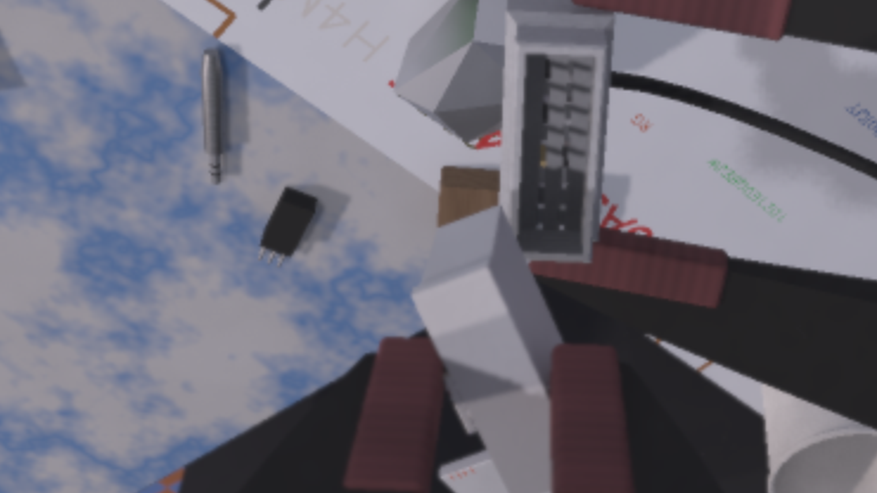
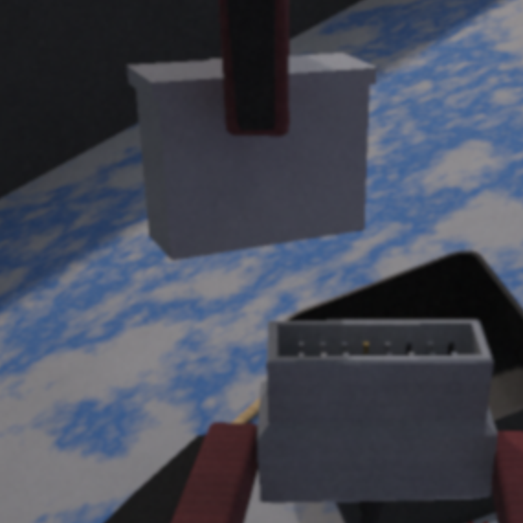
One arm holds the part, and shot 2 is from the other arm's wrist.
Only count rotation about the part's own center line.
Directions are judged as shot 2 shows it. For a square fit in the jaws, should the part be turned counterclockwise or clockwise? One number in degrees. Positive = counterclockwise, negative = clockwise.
-25
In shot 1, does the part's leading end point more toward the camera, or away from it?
Away
